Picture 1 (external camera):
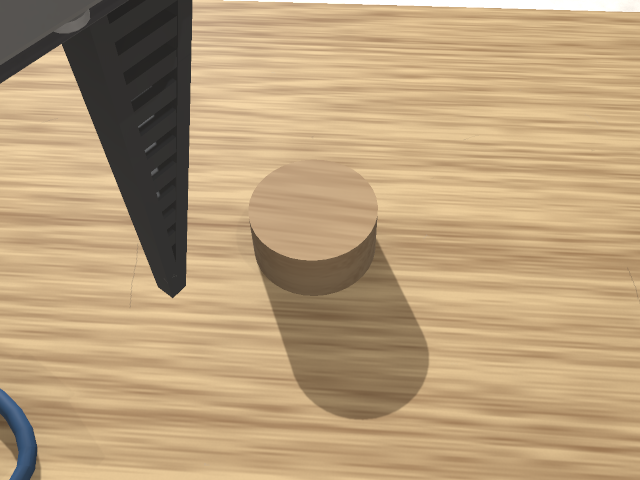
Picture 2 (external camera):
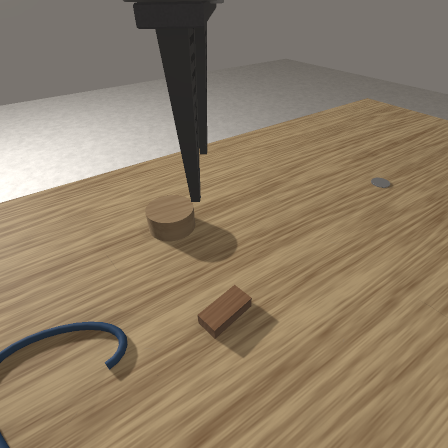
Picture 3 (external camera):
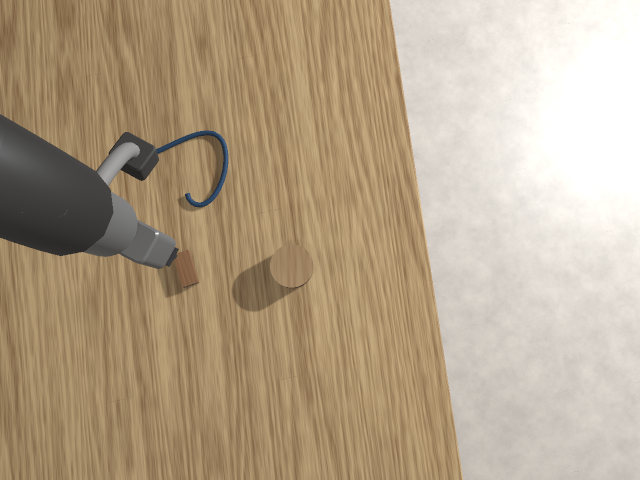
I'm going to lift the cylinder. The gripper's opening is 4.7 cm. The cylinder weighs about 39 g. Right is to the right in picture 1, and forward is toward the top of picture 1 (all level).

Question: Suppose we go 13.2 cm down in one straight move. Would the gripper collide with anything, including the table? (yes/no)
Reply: no
